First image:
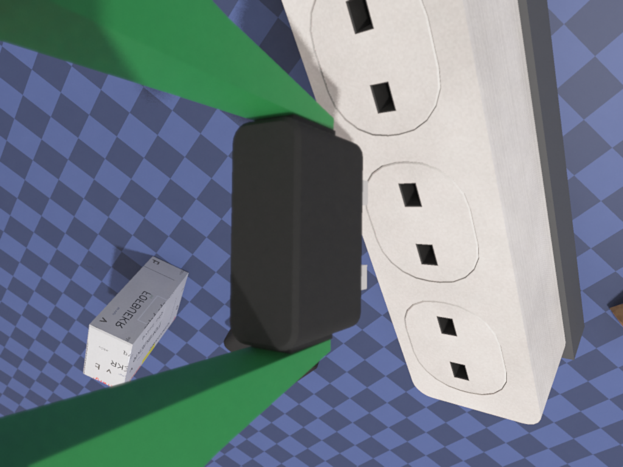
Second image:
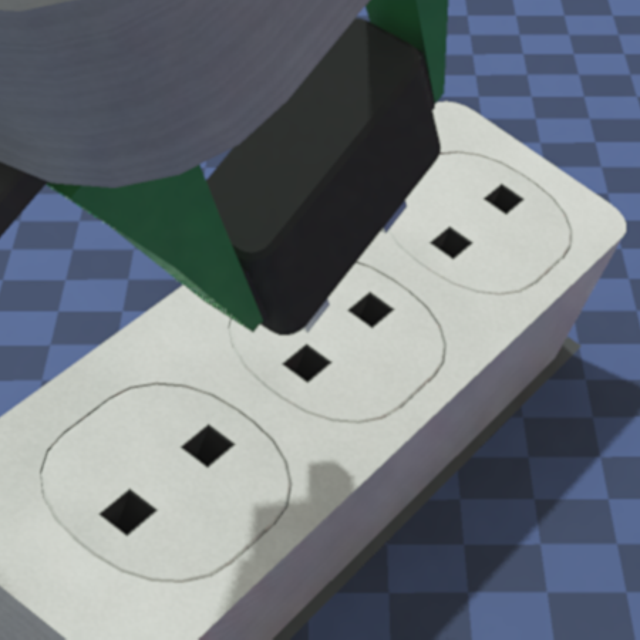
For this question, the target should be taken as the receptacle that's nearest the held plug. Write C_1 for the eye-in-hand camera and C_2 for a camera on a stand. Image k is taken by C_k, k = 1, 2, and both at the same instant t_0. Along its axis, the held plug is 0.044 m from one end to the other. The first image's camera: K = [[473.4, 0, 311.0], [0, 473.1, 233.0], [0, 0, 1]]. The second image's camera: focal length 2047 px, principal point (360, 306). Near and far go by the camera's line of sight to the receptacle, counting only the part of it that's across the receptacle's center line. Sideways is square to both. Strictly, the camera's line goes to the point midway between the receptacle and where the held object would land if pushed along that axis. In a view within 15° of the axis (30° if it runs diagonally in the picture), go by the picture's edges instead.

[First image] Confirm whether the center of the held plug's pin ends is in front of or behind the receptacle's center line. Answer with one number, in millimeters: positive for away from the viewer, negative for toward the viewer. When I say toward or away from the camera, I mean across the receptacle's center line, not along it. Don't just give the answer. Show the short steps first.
The first image: tip at (361, 234), receptacle at (418, 225)
The second image: tip at (349, 265), receptacle at (339, 335)
Let g be the gap along the axis, d the offset away from the first image's camera, and s the offset to the right in the first image
s ≈ -10.8 mm
In the first image it looks 11.0 mm out along the axis: 0.67 g + 0.74 d + 0.04 s = 11.0
In the second image it looks -3.5 mm across the axis (right is positive): 0.91 d - 0.42 s = -3.5
Solving: g = 26.8 mm, d = -8.8 mm
=> -8.8

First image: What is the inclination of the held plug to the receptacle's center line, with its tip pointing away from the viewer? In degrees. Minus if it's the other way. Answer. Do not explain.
31
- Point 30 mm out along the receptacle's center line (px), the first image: (372, 284)
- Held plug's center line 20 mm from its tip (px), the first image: (323, 234)
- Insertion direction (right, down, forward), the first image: [0.56, -0.54, 0.62]
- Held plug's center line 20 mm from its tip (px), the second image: (329, 208)
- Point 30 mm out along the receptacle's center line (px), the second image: (394, 215)
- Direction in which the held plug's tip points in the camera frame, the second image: [0.15, 0.43, 0.89]
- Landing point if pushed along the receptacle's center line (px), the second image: (301, 372)
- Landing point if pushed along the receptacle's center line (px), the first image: (405, 186)
